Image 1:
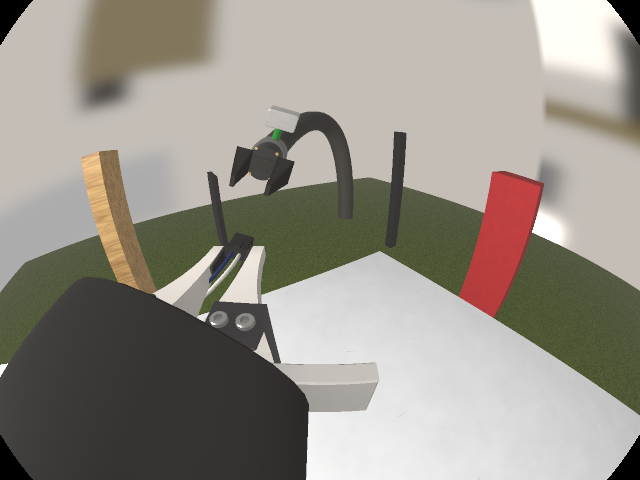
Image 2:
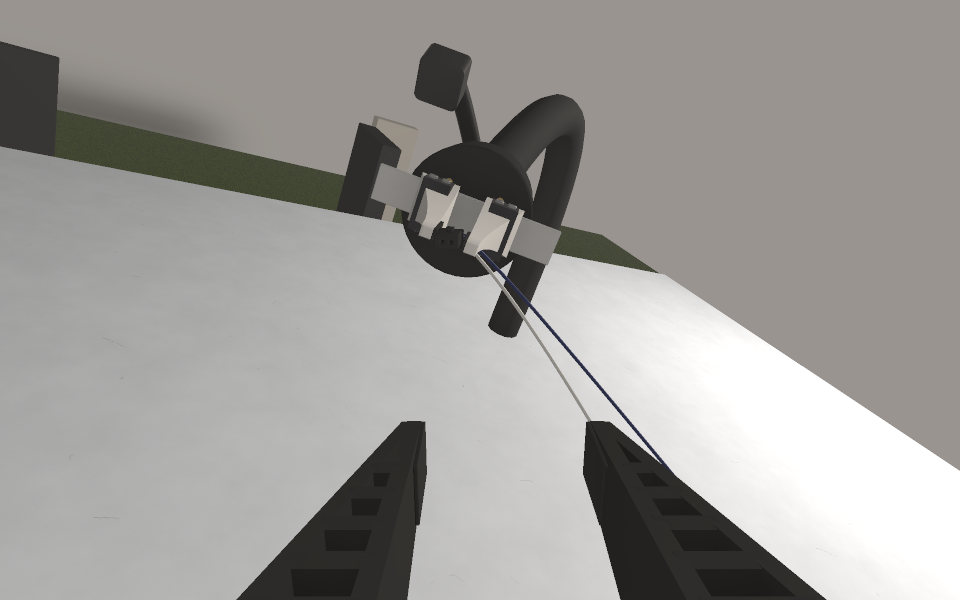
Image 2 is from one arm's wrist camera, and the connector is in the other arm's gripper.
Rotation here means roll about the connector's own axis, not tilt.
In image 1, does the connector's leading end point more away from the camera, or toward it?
away
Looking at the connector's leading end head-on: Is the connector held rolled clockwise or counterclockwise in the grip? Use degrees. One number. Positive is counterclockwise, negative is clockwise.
17.7
